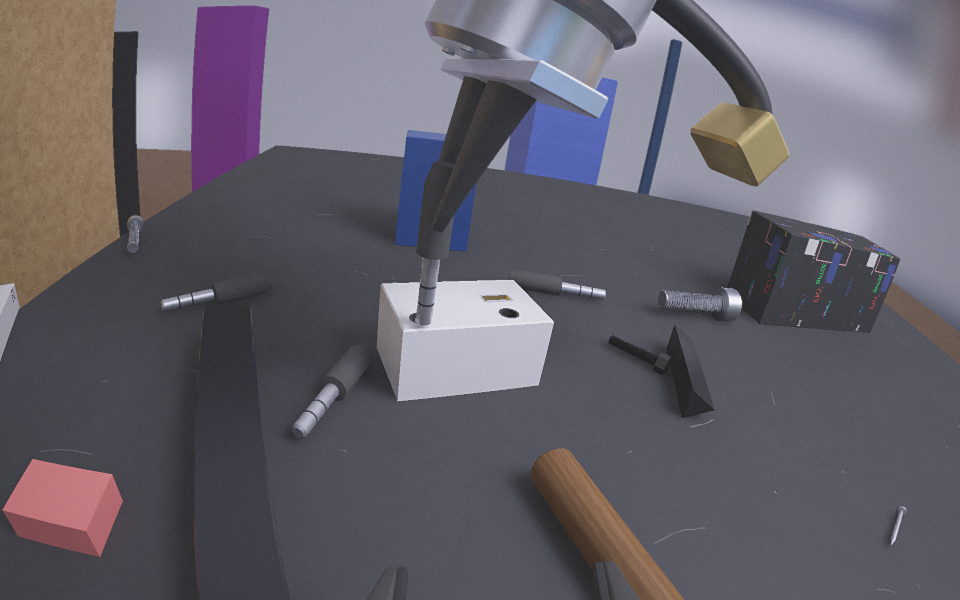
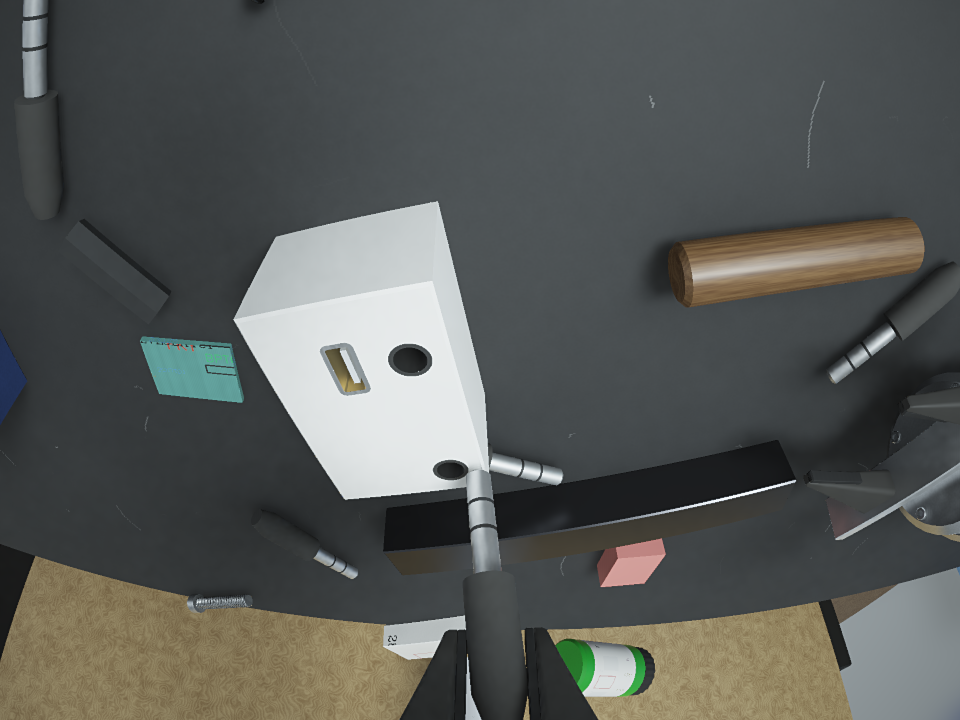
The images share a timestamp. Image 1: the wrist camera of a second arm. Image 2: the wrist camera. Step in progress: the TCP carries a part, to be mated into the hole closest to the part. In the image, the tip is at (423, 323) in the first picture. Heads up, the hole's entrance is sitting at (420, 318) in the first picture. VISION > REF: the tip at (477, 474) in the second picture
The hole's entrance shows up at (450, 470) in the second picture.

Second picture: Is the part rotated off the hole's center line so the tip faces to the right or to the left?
left

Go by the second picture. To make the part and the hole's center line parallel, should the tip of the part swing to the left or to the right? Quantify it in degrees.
right, 3°

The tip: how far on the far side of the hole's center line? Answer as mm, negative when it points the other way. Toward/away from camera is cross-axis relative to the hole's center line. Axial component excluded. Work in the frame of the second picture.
0

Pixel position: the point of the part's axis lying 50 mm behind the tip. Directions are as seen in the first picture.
(439, 200)

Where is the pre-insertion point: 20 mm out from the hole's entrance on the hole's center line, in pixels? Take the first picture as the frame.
(425, 272)

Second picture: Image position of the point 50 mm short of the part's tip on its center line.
(497, 665)

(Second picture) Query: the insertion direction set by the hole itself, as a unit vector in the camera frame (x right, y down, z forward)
[-0.04, -0.68, 0.73]

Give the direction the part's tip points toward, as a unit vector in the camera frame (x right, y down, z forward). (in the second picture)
[-0.08, -0.68, 0.73]

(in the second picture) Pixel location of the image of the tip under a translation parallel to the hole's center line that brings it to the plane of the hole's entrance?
(477, 468)

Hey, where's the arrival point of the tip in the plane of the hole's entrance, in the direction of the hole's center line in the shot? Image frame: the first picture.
(423, 326)
